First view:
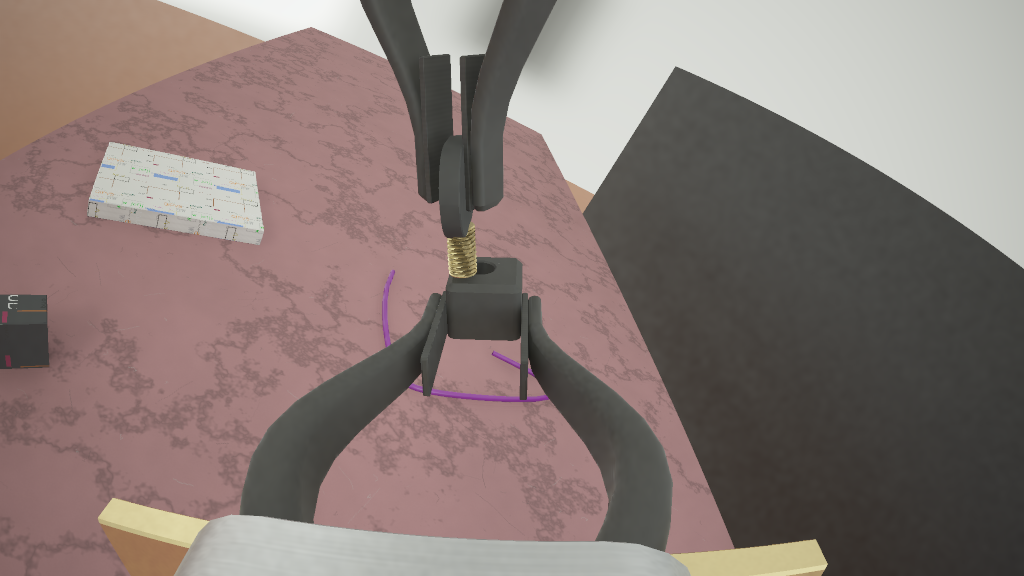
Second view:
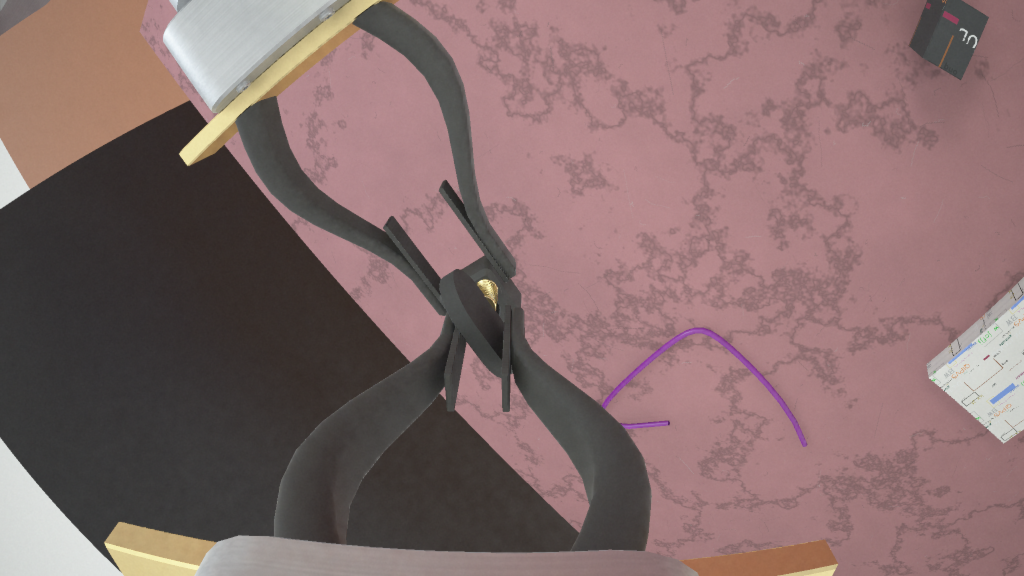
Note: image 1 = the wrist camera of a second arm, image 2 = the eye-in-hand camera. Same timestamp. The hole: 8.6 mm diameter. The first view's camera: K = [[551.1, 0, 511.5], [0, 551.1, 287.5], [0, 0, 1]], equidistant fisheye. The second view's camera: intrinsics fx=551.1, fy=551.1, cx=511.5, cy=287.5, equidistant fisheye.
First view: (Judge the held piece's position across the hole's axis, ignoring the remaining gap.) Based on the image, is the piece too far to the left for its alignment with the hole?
Yes
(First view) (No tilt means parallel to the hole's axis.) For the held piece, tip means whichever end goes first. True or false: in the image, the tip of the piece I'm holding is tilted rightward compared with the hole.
True
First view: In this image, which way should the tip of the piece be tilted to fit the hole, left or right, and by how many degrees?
Left, 2 degrees
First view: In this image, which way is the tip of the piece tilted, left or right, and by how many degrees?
Right, 2 degrees
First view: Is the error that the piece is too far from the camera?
No
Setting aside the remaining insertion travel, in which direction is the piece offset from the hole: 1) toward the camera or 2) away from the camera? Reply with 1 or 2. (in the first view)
1
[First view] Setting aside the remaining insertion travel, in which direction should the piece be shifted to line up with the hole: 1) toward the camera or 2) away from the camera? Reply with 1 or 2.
2
